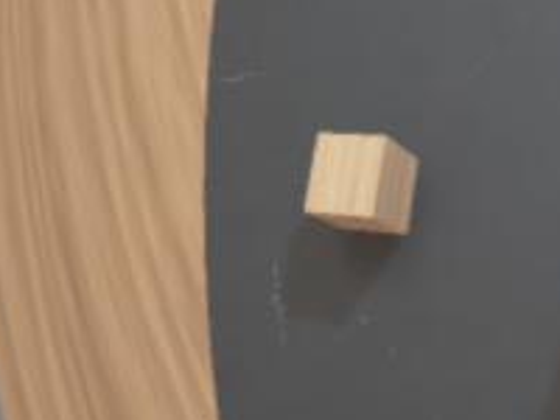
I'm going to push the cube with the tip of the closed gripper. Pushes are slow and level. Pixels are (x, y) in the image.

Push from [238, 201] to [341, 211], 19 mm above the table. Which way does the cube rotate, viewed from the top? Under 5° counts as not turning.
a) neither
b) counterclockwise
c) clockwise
b

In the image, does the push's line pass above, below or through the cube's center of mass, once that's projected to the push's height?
Below it

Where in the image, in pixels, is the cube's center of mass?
[362, 184]
